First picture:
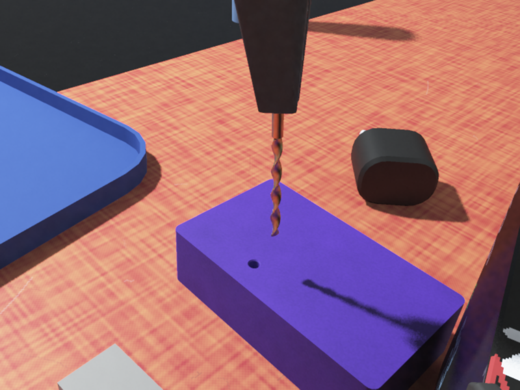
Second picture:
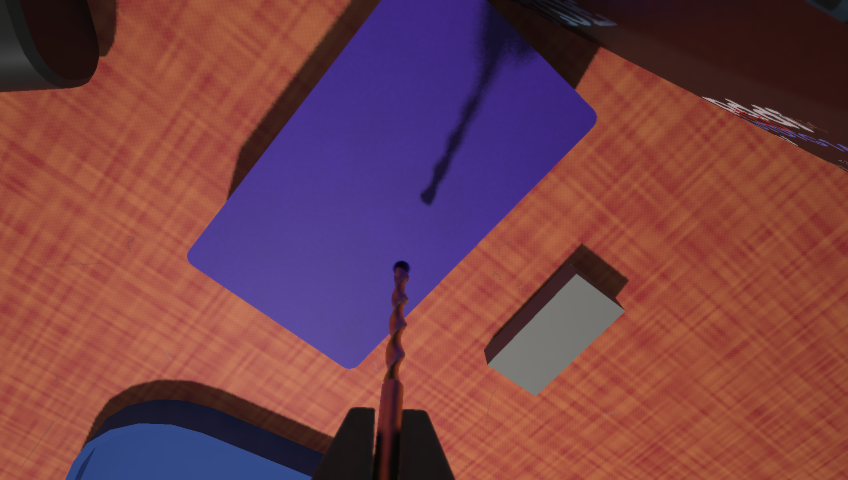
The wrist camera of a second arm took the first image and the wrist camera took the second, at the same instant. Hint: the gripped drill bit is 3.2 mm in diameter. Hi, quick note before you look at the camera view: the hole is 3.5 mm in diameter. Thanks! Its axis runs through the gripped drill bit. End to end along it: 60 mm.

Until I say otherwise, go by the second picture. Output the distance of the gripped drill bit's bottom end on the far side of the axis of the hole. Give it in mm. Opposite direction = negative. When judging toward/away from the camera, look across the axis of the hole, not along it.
-5.6
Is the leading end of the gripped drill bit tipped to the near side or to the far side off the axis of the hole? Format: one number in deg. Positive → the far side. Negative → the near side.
-3.8
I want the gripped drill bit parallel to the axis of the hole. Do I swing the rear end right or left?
right
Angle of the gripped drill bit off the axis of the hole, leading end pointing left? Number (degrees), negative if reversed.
-1.6
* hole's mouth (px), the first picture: (254, 263)
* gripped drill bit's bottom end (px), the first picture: (275, 234)
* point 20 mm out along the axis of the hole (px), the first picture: (258, 214)
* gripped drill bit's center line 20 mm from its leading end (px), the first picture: (276, 178)
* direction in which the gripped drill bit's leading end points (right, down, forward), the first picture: [0.00, 0.83, 0.56]
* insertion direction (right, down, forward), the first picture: [-0.07, 0.81, 0.59]
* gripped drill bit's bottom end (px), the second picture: (402, 272)
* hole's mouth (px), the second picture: (401, 268)
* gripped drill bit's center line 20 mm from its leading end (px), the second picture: (397, 331)
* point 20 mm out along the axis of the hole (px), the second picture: (400, 312)
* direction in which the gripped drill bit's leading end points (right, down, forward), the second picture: [0.00, -0.44, 0.90]
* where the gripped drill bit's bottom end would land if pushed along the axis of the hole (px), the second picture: (403, 246)
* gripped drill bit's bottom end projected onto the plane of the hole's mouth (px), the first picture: (271, 266)
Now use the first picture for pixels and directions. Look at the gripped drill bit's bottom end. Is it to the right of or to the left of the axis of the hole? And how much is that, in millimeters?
right, 5.6 mm
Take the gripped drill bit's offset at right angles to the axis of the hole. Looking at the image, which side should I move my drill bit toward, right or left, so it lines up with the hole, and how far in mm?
Left, 5.6 mm
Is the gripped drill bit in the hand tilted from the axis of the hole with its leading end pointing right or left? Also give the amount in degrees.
right, 3.7°
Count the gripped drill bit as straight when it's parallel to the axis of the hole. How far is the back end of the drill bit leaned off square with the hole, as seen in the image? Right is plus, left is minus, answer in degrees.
-3.7°
